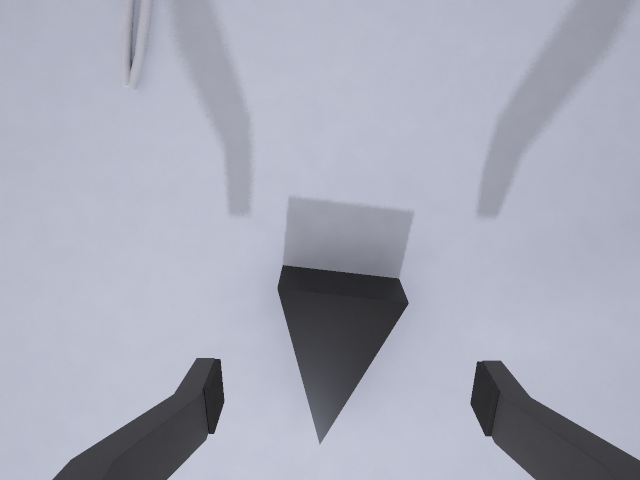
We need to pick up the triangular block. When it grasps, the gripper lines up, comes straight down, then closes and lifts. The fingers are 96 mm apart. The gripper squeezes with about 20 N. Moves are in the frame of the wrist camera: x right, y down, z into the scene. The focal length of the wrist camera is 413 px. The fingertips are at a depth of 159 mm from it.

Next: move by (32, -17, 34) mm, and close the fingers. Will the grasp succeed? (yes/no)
no
